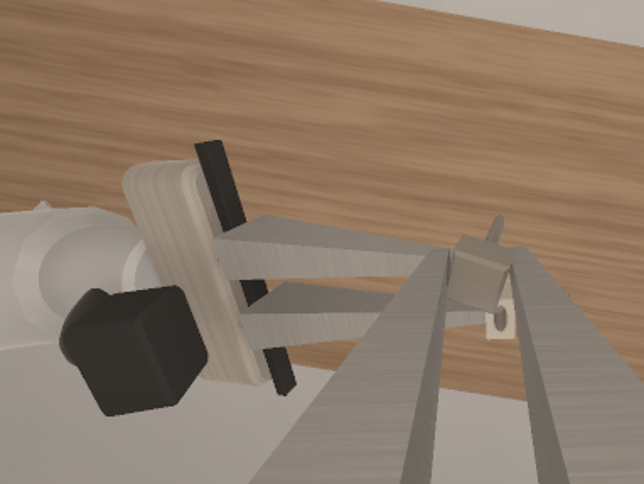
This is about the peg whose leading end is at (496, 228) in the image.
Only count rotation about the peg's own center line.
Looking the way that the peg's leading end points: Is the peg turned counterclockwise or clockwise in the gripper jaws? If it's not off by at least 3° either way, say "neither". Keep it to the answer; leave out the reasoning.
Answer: Clockwise

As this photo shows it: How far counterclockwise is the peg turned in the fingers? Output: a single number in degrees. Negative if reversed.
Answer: -16
